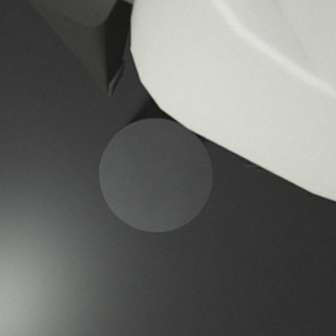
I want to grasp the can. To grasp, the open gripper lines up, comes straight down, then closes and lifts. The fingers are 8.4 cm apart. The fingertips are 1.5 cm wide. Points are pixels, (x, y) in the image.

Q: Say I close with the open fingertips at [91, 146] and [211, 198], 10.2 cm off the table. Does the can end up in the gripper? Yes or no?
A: Yes
